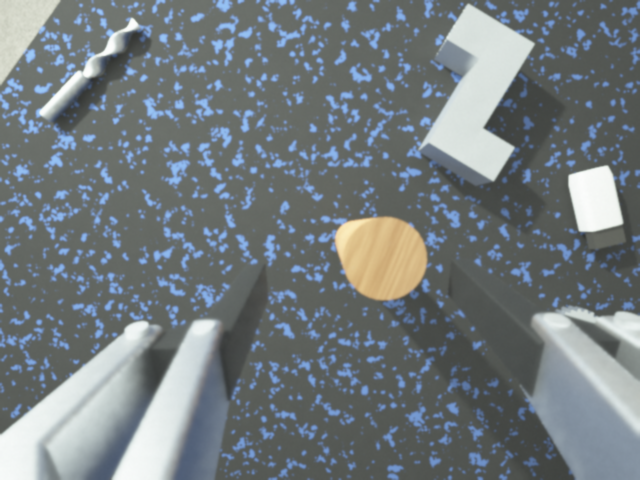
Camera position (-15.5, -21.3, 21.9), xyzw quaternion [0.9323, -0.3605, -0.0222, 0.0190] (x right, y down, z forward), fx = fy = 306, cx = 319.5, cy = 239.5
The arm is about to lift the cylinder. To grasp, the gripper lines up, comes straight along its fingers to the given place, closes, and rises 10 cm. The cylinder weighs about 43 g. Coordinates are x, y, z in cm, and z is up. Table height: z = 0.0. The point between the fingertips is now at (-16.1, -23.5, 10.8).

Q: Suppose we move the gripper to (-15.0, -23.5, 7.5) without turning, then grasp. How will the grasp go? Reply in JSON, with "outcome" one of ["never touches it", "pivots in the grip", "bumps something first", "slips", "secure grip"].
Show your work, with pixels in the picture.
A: Open fingertips: (299, 253) and (440, 249)
Their height above the table: 7.5 cm
Way in: clear.
The fingers overlap it by 4.3 cm from their tips.
Width at the pads: 2.7 cm
Once gripped, the pads press on it head-on.
Weight: about 43 g
Center of mass: (364, 246)
The pads can hold that.
Answer: {"outcome": "secure grip"}
